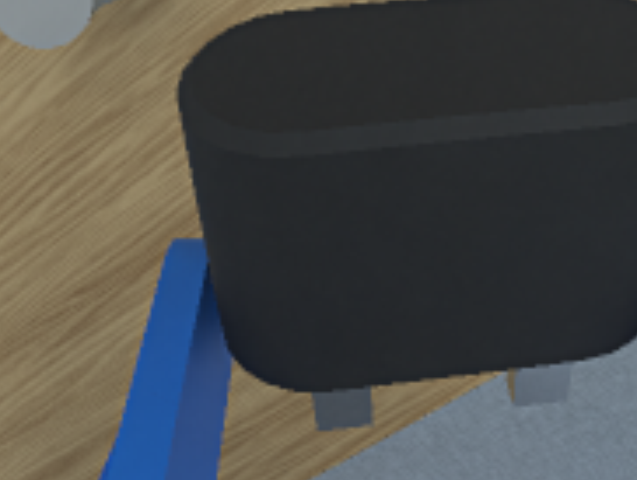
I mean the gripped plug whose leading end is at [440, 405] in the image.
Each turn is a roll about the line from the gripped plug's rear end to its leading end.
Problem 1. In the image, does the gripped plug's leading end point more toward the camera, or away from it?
away

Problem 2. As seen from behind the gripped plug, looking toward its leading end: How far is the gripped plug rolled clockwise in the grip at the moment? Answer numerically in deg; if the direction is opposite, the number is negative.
-9

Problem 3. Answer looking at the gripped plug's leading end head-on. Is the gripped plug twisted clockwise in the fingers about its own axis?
yes

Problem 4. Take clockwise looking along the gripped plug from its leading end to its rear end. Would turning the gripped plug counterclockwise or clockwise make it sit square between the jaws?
counterclockwise
